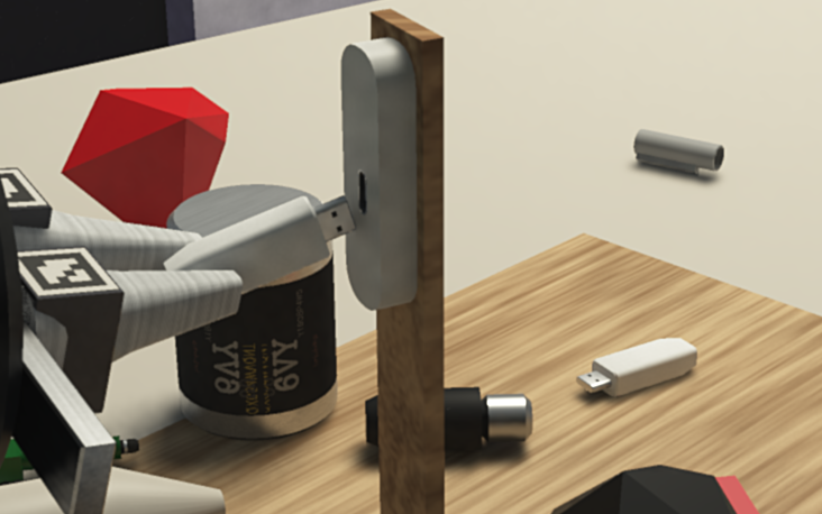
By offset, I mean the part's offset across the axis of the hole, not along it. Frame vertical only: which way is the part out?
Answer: Toward the bottom

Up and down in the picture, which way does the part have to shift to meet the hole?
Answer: Up

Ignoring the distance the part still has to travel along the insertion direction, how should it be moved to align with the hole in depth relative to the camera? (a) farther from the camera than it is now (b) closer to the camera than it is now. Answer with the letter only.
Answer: b

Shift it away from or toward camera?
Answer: Toward

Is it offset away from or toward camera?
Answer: Away

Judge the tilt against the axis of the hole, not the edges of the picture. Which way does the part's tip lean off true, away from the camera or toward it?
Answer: Toward

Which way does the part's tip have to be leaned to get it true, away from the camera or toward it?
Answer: Away

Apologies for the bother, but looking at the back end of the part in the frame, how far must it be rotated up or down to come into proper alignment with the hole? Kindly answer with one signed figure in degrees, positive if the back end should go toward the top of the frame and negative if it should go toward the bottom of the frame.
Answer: +10.9°

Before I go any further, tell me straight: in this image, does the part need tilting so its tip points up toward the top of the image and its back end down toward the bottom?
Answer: No

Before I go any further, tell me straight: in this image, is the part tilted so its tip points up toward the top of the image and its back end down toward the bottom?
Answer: Yes
